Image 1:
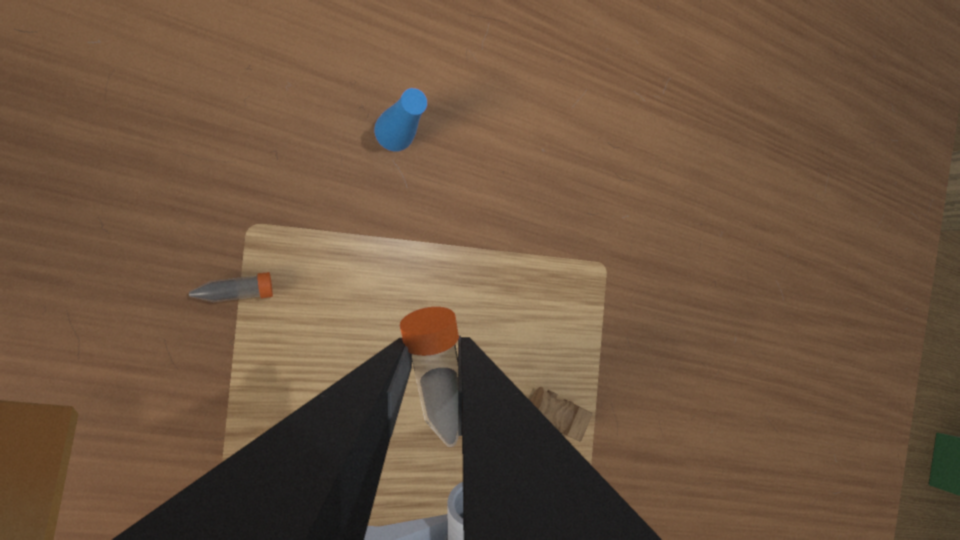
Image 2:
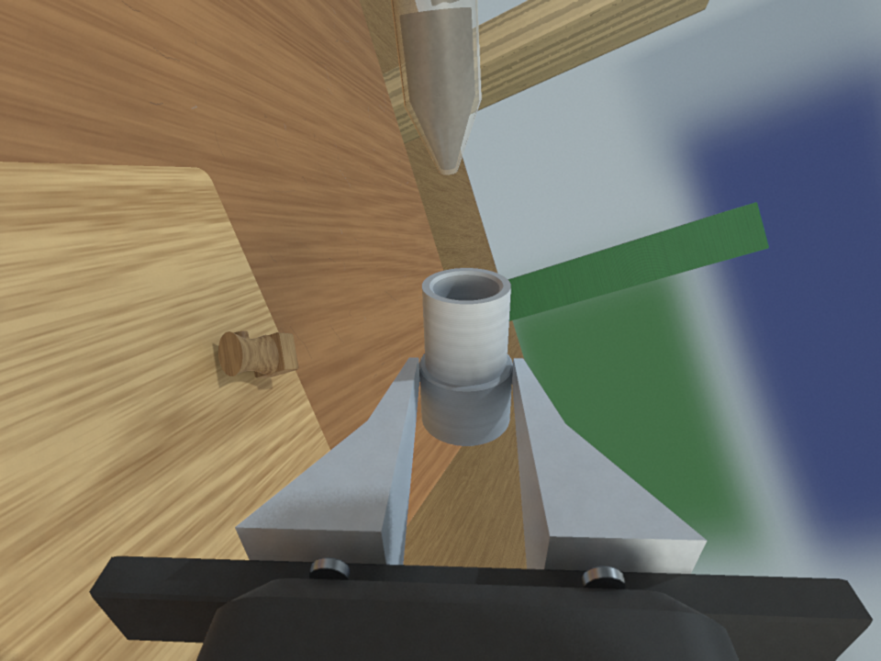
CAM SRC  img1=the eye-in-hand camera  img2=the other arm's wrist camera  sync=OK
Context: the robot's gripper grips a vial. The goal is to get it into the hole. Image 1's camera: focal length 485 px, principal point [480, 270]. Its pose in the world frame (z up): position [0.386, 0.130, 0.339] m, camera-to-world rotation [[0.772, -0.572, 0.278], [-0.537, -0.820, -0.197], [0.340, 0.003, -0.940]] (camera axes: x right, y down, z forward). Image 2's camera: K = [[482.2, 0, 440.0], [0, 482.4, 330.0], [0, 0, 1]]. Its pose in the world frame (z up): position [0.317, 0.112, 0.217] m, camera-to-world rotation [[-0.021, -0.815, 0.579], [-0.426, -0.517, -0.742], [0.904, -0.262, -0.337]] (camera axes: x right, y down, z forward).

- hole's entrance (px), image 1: [477, 501]
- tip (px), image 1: [451, 443]
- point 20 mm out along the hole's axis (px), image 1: [478, 455]
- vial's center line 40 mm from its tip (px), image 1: [429, 331]
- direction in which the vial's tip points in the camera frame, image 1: [0.12, 0.91, 0.39]
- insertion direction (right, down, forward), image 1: [-0.02, 0.92, 0.39]
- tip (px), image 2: [448, 171]
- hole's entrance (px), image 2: [466, 284]
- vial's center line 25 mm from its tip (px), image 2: [434, 5]
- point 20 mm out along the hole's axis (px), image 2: [466, 192]
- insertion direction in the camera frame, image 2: [0.02, 0.87, 0.49]
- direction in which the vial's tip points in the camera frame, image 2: [0.09, 0.80, 0.59]
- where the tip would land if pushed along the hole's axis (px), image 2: [450, 299]
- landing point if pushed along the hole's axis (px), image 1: [451, 503]
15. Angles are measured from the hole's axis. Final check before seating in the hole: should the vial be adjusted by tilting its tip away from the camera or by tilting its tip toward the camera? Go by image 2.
It should be adjusted by tilting its tip 7° toward the camera.
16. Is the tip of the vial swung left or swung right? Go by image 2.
It's swung right.
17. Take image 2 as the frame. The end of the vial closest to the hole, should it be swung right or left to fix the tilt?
It should be swung left.
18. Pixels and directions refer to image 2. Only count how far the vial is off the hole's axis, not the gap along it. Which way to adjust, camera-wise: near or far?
Far.
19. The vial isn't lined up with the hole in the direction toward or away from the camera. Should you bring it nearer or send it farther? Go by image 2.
Farther
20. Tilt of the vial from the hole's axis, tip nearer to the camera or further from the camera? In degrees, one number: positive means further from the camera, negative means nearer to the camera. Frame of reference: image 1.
0
